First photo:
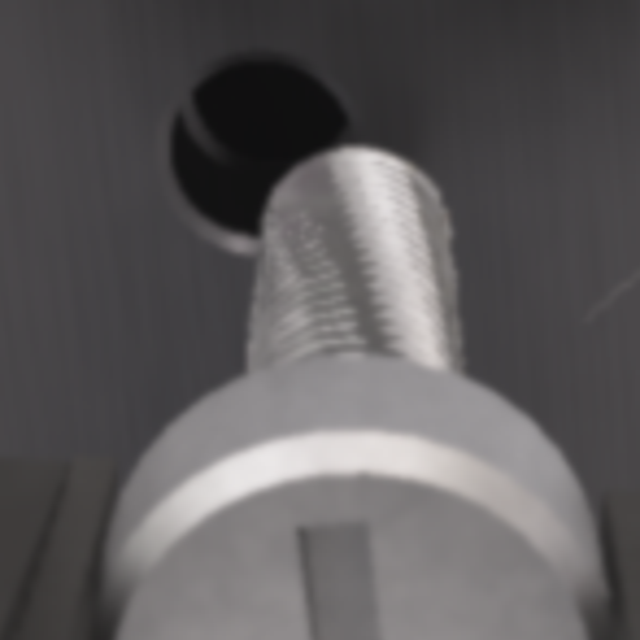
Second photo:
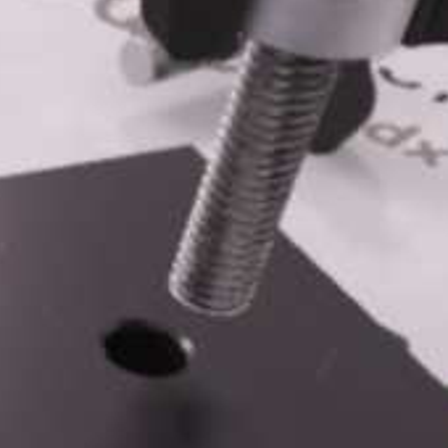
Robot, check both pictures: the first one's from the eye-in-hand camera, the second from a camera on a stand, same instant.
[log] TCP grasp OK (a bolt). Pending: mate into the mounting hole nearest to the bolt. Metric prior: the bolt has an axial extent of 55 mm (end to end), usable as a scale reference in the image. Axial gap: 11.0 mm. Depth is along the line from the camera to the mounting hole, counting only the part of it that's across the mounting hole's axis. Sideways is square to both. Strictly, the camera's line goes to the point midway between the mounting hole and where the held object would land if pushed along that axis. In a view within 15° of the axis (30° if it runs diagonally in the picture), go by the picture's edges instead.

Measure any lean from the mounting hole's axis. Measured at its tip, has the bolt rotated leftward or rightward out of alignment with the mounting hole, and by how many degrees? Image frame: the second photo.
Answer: Leftward, 2°
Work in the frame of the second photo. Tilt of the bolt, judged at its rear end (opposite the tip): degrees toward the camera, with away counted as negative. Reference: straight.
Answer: 2°
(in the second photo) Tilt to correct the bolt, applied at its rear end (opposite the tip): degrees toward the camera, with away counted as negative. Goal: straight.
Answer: -2°
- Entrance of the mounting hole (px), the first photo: [261, 153]
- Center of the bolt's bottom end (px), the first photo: [355, 233]
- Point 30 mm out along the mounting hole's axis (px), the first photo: [233, 303]
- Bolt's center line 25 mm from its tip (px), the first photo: [354, 396]
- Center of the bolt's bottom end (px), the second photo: [208, 292]
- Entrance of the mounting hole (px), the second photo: [146, 347]
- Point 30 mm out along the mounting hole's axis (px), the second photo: [191, 181]
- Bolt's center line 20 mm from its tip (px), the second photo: [248, 181]
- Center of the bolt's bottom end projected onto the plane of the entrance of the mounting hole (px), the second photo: [191, 350]
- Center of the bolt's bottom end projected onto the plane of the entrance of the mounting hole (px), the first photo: [358, 183]
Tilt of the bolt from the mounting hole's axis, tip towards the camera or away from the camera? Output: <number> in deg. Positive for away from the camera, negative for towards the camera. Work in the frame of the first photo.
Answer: -2
